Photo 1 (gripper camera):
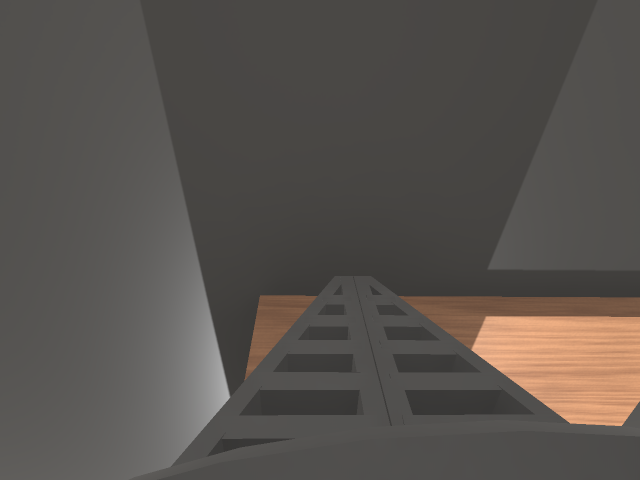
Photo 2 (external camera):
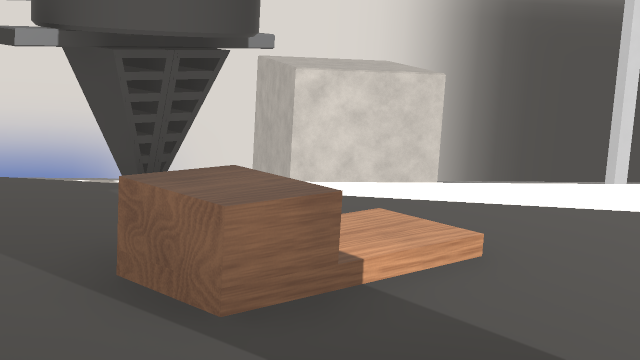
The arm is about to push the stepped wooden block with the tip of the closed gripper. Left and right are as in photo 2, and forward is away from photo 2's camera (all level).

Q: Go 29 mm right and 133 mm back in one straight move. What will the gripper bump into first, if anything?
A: The stepped wooden block
